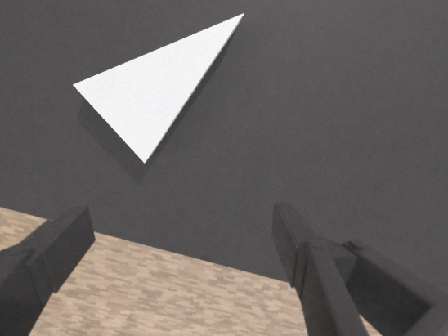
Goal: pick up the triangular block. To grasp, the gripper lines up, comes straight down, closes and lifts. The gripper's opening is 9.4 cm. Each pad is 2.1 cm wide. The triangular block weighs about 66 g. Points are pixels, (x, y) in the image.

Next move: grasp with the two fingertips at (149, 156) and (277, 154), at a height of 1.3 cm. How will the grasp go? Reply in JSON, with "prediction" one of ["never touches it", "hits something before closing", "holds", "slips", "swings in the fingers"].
{"prediction": "hits something before closing"}
